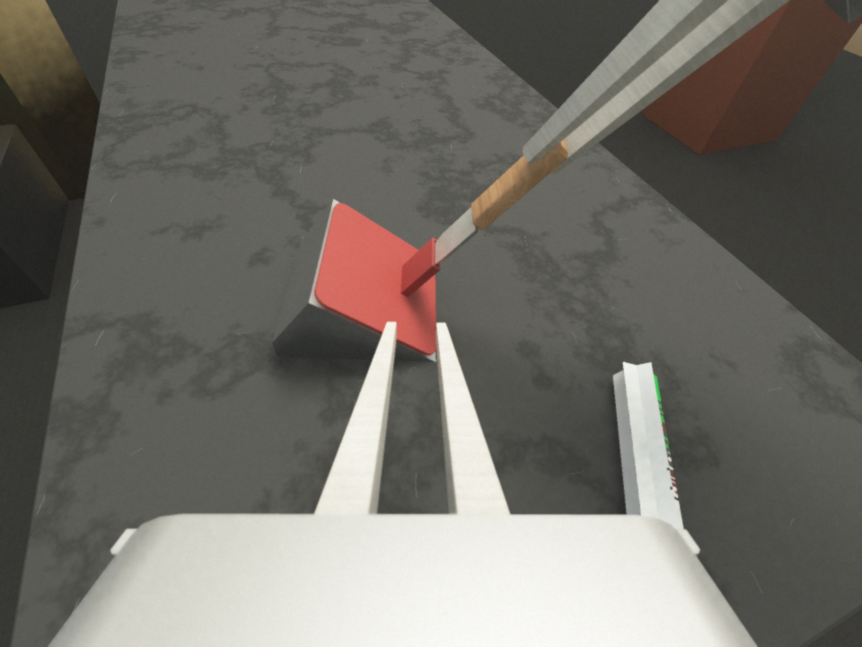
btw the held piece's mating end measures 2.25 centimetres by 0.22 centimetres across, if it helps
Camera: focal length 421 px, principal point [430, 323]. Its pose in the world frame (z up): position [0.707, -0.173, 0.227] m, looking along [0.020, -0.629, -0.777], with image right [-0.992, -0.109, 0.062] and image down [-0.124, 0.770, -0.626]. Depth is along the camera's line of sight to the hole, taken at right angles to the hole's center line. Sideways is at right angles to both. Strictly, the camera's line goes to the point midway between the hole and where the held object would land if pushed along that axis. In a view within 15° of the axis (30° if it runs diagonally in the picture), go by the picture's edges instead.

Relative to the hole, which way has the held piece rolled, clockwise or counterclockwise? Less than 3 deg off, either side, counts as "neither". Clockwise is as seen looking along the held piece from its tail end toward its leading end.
neither

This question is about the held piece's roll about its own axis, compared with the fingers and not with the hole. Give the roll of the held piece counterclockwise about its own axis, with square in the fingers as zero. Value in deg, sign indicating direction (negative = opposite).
-20

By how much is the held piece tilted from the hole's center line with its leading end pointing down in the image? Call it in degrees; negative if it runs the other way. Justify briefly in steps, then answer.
Leading end at [435, 253]
50 mm back along its center line: [494, 201]
If it were straight, that would be at [494, 201]
The difference has a component of 0.2 px down in the image
At about 1.81 px/mm, that's 0.2 / 1.81 = 0.1 mm
Its tail end leans asin(0.1 / 50) = 0° that way
Answer: 0

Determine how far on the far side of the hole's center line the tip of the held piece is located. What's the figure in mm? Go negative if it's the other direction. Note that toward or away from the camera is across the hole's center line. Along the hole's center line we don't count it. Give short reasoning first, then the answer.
Leading end at [435, 253], hole at [436, 253]
Gap along the axis ≈ 2.1 mm
Pushed straight in, it lands at [433, 255]
Its miss has a component of 3.9 px closer to the camera
Scale that way ≈ 0.8 px/mm
Offset = 3.9 / 0.8 = 4.9 mm
Answer: -4.9

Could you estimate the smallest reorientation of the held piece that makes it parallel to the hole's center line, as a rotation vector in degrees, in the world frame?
[0, 0, 0]

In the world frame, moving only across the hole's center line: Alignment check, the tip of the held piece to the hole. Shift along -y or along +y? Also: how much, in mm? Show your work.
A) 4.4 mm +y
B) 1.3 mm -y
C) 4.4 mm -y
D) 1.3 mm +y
Move down in the image ≈ 0.0 mm, along [-0.75, 0.43, -0.51]
Move farther from the camera ≈ 4.9 mm, along [-0.31, -0.90, -0.30]
y: 0.0 × 0.43 + 4.9 × -0.9 = -4.4 mm
Answer: C

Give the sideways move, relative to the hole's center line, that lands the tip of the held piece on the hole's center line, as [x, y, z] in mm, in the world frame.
[-1.5, -4.4, -1.5]

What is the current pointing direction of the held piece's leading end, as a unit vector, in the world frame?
[0.59, 0.07, -0.80]

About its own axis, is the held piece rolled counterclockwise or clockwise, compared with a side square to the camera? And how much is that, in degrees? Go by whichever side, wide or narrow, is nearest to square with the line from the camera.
Counterclockwise, 31 deg

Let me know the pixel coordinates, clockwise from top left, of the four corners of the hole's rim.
[434, 239], [438, 242], [438, 267], [434, 264]

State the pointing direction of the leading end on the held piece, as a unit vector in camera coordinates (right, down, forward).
[-0.64, 0.48, 0.60]

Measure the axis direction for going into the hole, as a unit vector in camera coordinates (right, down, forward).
[-0.64, 0.48, 0.60]
